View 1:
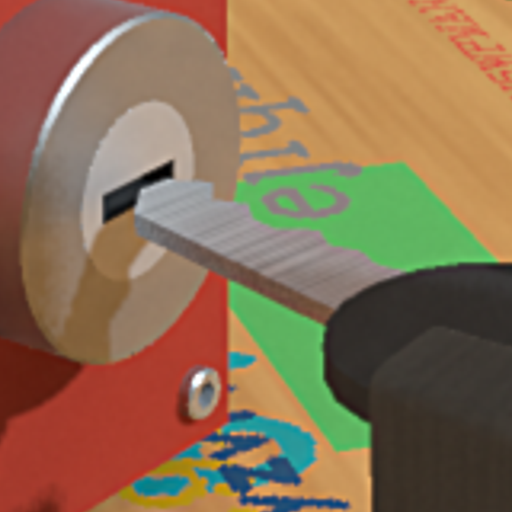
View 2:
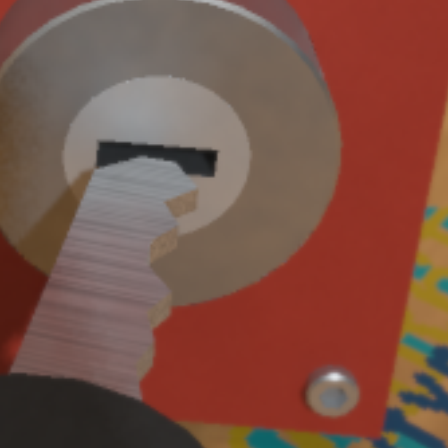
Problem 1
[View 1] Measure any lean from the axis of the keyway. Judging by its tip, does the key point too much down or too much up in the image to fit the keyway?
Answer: up
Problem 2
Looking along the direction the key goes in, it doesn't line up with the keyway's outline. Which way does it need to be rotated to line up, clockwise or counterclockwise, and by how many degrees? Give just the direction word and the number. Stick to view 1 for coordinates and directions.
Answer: clockwise 3.2
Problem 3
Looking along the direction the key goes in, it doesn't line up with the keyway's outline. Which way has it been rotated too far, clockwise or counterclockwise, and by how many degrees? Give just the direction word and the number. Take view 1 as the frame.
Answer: counterclockwise 3.2
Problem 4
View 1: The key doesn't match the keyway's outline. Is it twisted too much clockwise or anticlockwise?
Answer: anticlockwise
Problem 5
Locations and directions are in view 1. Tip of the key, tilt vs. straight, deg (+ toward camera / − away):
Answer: -12.7°
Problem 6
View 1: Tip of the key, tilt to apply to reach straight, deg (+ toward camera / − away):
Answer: 12.7°
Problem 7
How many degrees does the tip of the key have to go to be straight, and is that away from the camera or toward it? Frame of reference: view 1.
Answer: 12.7°, toward the camera
